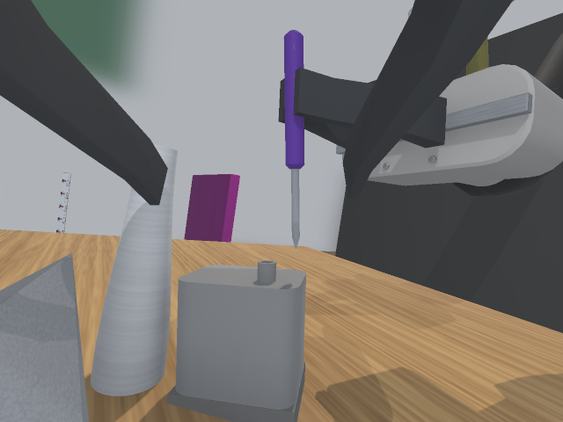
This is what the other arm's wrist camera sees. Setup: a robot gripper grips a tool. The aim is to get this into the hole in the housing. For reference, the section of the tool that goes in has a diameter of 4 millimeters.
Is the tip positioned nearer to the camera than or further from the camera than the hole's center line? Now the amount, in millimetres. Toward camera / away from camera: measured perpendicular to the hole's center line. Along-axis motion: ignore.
Hard to tell from this view: probably between 2.0 mm further and 14.0 mm further. A closer look or another angle would help.
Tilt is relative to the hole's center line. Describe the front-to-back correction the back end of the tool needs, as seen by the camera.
Leaning away from the camera
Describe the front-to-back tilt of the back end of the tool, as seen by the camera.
Leaning toward the camera
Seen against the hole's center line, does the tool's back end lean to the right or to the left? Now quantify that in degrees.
Left, 3 degrees
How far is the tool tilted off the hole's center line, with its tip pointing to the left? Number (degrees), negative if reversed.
-3
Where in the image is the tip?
(295, 248)
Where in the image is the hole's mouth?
(267, 262)
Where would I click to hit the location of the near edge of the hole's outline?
(266, 263)
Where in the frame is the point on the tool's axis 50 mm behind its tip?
(294, 148)
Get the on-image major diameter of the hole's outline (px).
12 px
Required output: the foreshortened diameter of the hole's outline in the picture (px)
2 px
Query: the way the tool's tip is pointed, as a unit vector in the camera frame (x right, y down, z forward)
[0.01, 1.00, 0.06]
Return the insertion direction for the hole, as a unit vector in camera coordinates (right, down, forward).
[-0.03, 1.00, 0.02]
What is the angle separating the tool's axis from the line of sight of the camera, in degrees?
80 degrees
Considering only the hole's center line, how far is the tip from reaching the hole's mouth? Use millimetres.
6.3 mm
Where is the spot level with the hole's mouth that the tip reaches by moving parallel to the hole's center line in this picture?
(295, 261)
